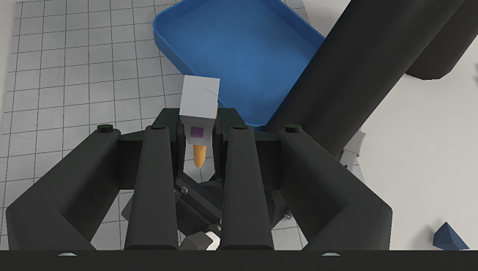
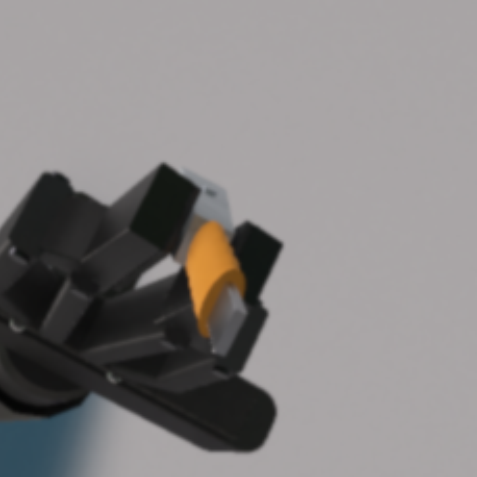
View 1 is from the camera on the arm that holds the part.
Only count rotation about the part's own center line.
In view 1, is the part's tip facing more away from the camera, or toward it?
away
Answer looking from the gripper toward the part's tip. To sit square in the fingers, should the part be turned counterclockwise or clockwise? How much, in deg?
counterclockwise, 7°
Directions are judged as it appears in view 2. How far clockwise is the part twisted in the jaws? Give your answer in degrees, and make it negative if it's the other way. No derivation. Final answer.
-7
